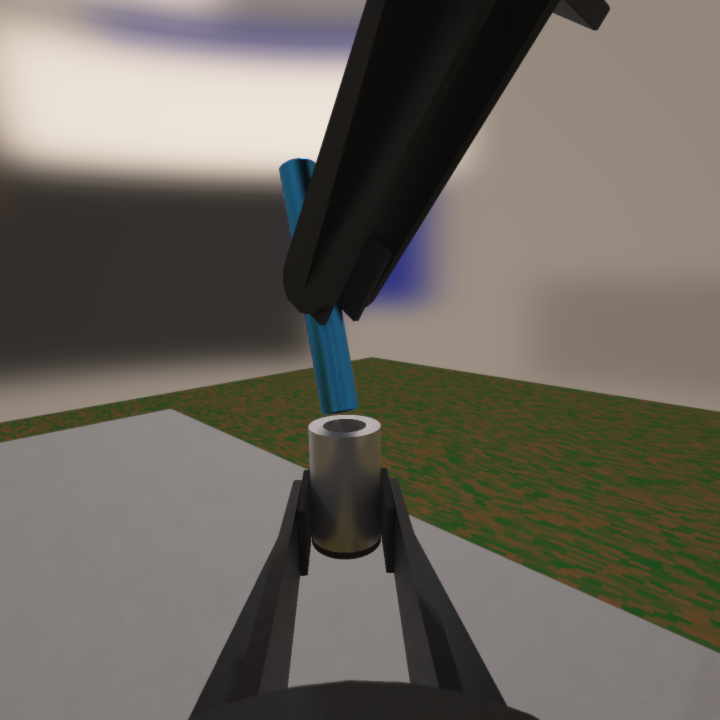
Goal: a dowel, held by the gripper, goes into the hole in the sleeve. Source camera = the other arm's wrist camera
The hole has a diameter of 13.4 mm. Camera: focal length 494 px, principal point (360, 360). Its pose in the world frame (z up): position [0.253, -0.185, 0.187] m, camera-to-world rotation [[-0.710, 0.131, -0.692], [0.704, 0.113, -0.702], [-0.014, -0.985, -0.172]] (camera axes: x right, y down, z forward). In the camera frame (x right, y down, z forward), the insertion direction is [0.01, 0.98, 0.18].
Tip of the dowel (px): (340, 411)
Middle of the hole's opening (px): (344, 425)
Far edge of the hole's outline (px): (344, 418)
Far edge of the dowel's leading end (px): (341, 410)
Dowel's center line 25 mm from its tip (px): (326, 332)
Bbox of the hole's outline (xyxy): [323, 418, 366, 432]
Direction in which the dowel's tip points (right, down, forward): [0.17, 0.98, -0.02]
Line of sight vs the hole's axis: 72°
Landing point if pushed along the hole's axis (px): (340, 423)

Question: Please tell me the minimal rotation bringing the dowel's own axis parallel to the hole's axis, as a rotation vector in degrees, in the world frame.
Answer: [-15, 1, 0]

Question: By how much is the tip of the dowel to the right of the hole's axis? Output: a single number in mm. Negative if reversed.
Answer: -1.2

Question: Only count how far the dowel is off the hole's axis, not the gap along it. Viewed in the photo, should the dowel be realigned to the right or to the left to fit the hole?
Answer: Right

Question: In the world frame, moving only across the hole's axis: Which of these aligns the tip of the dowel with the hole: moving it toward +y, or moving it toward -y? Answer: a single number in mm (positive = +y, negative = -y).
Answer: 2.4

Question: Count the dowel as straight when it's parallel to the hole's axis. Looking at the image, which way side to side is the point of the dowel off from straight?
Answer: Right

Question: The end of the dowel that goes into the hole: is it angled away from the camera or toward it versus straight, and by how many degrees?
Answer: Toward the camera, 12°

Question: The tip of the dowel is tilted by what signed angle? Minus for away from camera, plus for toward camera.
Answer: +12°

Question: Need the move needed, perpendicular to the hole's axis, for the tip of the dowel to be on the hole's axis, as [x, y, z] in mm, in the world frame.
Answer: [0.6, 2.4, 0.0]

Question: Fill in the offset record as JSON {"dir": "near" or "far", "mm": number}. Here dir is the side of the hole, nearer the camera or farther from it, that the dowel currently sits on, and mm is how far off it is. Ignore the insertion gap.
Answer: {"dir": "far", "mm": 2.2}
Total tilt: 15°
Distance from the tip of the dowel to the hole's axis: 2.5 mm
